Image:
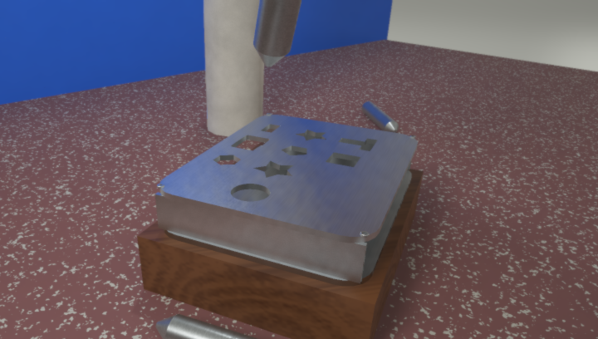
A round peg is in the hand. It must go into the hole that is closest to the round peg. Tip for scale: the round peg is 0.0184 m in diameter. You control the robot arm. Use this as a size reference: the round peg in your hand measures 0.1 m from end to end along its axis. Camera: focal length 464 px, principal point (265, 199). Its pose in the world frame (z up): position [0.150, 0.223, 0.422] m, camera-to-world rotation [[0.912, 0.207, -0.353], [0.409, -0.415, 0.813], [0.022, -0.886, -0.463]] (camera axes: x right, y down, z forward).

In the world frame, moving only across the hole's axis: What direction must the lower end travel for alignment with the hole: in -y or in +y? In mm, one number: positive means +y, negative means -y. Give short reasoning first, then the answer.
Move right ≈ -8.7 mm, along [0.91, 0.42, 0.00]
Move away from the camera ≈ 8.3 mm, along [-0.42, 0.91, 0.00]
y: -8.7 × 0.42 + 8.3 × 0.91 = 3.9 mm
So: 3.9
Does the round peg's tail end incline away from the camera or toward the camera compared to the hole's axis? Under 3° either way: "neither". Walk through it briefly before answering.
If it were straight, the round peg would be seen about 79° from end-on
It's seen about 55° from end-on
Its tail end leans 79 - 55 = 24° toward the camera, so its lower end points away from the camera
So: Toward
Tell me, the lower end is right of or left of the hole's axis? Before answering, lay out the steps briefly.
Lower end at (268, 64), hole at (250, 192)
Gap along the axis ≈ 75.9 mm
Pushed straight in, it lands at (265, 198)
Its miss has a component of 14.8 px right
Scale that way ≈ 1.71 px/mm
Offset = 14.8 / 1.71 = 8.7 mm
So: Right
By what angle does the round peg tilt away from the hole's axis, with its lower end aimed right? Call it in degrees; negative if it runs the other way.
-8
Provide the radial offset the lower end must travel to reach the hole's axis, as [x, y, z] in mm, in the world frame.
[-11.3, 3.9, 0.0]
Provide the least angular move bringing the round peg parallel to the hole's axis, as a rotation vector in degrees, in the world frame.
[-18, -17, 0]
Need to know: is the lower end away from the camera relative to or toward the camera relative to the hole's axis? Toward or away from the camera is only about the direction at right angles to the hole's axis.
Toward
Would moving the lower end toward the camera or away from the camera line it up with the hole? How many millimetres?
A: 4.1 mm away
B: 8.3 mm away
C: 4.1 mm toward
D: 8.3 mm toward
B
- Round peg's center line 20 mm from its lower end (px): (275, 28)
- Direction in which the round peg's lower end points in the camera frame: [-0.16, 0.62, 0.77]
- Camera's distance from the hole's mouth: 27.5 cm
